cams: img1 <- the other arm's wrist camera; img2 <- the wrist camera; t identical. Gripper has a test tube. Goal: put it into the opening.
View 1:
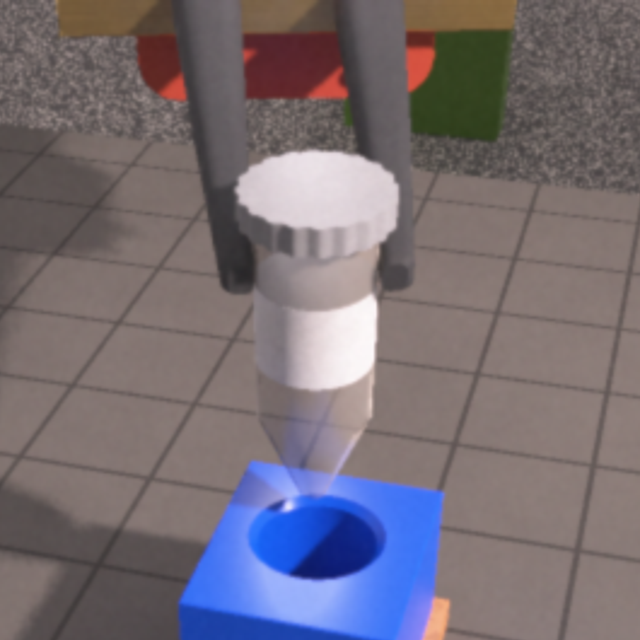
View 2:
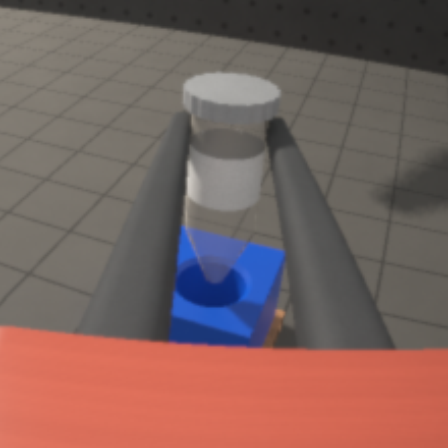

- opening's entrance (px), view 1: [317, 535]
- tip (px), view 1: [312, 489]
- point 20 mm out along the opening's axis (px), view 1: [318, 455]
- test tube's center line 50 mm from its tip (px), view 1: [315, 274]
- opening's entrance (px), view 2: [211, 280]
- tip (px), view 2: [214, 277]
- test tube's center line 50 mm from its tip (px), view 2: [227, 141]
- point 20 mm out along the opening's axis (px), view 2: [216, 234]
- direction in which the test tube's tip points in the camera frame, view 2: [-0.02, 0.92, 0.38]
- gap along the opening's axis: 7 mm
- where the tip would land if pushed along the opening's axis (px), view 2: [213, 293]
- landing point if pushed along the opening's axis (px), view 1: [312, 515]
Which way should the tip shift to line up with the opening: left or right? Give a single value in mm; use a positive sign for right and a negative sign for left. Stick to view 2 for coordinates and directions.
-1
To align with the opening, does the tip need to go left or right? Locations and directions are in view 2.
left
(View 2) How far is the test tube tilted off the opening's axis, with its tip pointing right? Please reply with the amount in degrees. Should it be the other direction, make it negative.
-0.3
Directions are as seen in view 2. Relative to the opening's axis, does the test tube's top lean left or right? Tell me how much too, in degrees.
right, 0.3°
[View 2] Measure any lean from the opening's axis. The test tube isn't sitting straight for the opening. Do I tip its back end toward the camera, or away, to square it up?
Toward
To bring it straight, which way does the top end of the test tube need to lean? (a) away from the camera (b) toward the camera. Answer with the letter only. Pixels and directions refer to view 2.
b
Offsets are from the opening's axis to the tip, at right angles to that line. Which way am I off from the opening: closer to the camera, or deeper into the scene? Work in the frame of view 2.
Closer to the camera.
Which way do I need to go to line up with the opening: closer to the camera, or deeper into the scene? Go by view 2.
Deeper into the scene.
